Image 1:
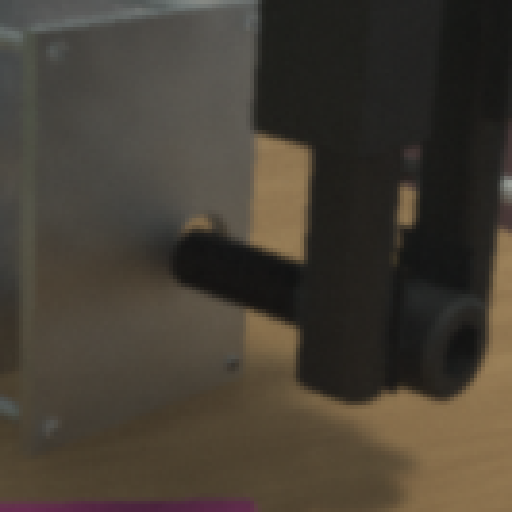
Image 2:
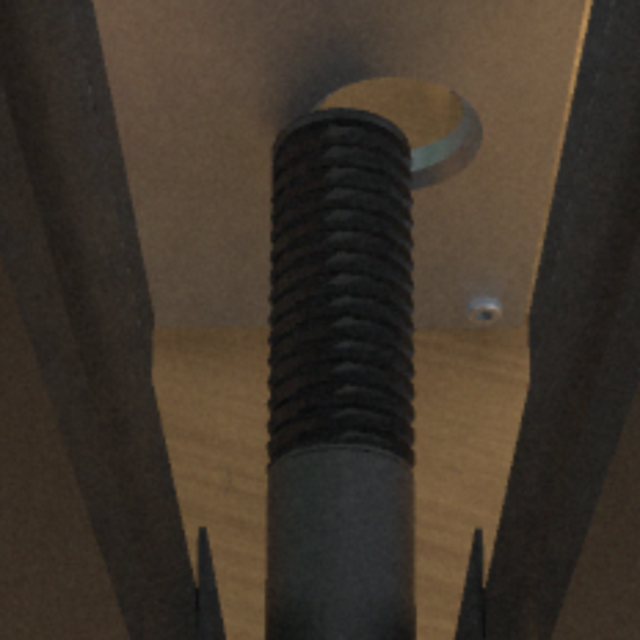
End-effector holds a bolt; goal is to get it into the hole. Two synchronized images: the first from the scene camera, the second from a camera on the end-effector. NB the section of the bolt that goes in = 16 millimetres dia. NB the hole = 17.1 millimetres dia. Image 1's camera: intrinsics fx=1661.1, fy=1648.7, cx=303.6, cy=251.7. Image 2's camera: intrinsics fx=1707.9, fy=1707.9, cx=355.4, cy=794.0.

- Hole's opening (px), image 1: x=201, y=250
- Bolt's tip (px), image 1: x=191, y=256
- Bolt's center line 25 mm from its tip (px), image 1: x=265, y=282
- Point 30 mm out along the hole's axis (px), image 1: x=291, y=281
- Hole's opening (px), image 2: x=392, y=137
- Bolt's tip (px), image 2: x=341, y=149
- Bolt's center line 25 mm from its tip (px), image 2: x=341, y=351
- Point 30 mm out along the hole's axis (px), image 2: x=393, y=379
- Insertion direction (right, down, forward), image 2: [0.00, -0.96, 0.26]
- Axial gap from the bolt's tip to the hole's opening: 2 mm
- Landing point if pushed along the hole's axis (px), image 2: x=341, y=137
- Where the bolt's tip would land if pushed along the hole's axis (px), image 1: x=186, y=254
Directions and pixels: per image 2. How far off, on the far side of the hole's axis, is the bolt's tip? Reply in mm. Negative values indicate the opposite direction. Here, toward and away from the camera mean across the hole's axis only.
0
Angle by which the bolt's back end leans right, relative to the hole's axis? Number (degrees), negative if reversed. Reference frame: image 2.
0.0
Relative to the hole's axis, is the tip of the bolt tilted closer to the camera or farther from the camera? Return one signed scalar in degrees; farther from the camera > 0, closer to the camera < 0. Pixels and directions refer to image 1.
0.0
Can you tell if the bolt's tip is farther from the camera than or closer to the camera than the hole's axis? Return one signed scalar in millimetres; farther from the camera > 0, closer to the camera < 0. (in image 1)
-5
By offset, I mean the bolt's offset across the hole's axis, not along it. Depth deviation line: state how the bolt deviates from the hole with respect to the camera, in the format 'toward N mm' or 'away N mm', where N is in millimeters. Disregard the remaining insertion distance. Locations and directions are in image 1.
toward 5 mm
